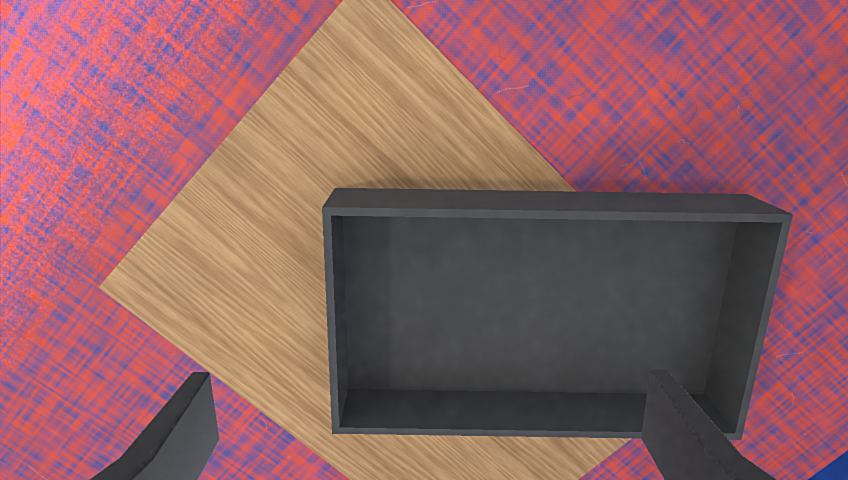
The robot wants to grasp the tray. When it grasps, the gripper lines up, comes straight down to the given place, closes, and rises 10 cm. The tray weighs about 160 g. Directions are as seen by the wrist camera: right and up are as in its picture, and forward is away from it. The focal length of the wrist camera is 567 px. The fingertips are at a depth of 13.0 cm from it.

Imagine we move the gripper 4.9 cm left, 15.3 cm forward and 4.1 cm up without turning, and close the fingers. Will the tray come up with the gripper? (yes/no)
yes

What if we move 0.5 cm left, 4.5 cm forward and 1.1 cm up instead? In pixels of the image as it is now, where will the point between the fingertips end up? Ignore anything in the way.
[411, 328]

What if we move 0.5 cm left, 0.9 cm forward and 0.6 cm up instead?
[408, 373]

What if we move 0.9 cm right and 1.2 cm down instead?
[469, 460]

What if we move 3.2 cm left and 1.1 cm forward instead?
[299, 393]

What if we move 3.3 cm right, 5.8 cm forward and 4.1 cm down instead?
[527, 478]

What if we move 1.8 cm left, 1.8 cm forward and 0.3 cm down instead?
[359, 396]

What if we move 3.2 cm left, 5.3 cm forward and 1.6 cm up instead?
[327, 310]
